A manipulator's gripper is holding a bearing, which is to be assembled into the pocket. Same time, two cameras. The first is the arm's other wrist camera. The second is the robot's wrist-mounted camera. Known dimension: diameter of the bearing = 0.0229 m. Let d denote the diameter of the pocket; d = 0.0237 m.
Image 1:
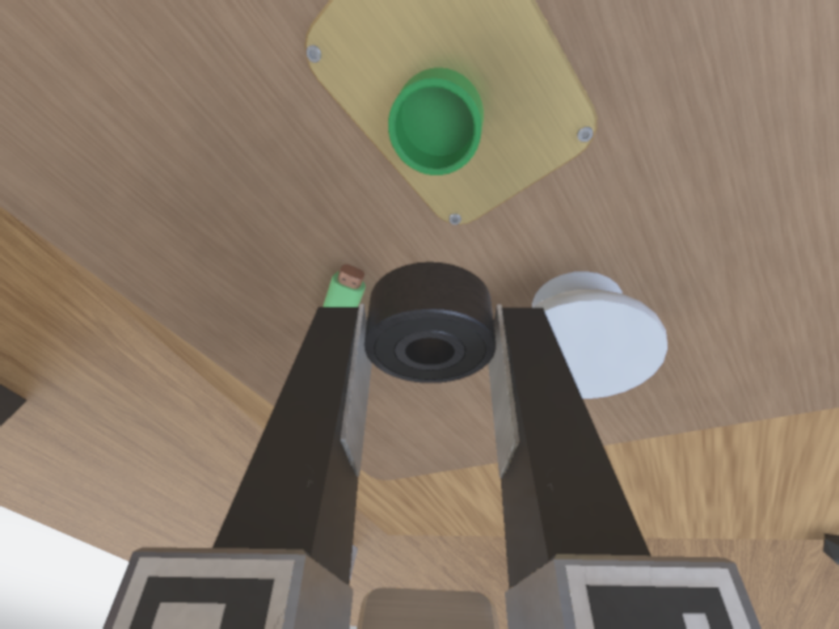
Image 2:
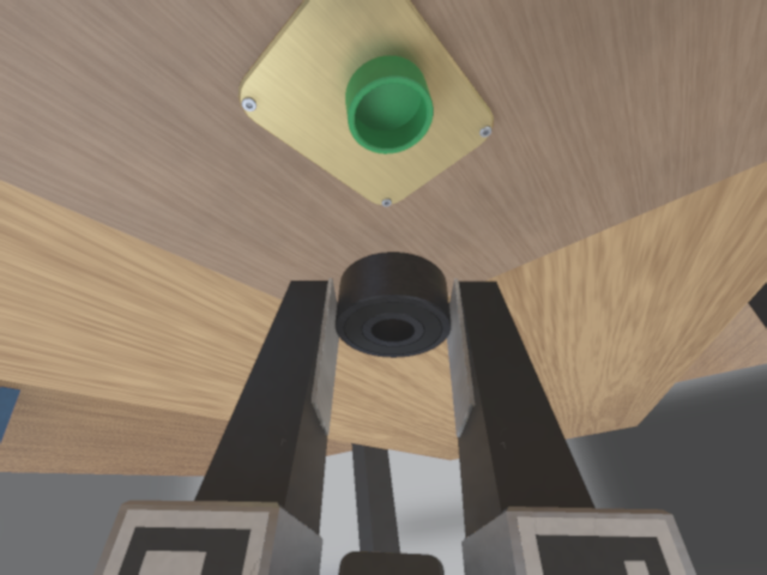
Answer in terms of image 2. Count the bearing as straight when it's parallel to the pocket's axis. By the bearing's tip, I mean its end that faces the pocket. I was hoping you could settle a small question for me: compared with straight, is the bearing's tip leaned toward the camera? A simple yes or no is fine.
No
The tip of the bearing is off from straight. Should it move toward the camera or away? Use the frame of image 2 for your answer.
toward
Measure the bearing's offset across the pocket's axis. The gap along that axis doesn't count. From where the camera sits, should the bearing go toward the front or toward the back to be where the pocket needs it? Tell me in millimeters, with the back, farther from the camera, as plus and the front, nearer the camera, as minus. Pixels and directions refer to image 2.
+8.6 mm
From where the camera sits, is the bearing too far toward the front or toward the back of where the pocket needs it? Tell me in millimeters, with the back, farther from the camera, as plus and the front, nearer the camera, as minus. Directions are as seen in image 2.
-8.6 mm
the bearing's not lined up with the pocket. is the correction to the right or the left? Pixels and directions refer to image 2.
to the right
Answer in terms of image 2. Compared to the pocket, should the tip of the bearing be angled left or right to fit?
Left.
